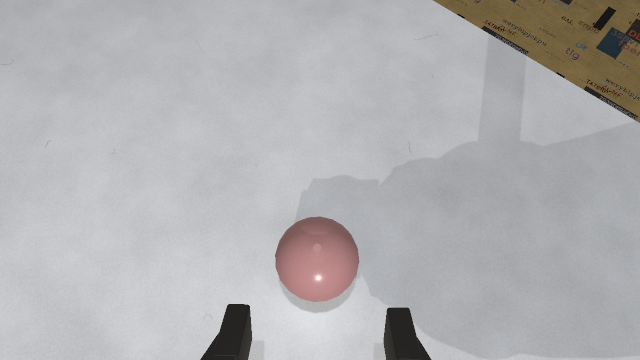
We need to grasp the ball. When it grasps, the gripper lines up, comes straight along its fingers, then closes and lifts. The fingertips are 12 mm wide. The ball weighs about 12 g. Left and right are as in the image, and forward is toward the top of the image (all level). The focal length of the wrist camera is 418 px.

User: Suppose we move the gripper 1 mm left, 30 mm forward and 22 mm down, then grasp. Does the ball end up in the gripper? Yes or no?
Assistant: Yes

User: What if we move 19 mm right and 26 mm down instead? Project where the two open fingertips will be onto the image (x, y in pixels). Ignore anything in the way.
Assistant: [311, 328] and [425, 331]
